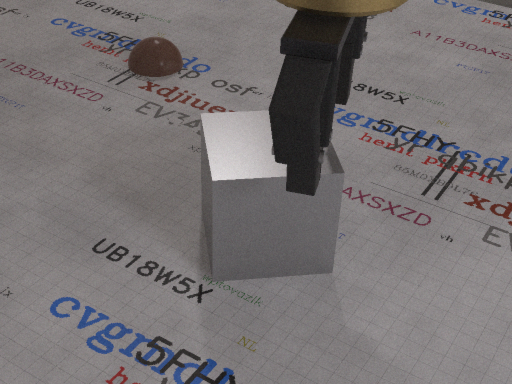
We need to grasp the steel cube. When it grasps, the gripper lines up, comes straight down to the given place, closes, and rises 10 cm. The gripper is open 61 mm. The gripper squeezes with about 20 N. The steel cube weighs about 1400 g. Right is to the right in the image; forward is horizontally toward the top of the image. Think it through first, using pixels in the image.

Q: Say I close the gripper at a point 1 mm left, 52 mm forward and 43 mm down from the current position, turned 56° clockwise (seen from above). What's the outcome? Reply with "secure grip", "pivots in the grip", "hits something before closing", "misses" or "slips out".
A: Open fingertips: [248, 166] and [359, 148]
Their height above the table: 29 mm
Way in: a finger hits the steel cube at [243, 113].
Answer: hits something before closing
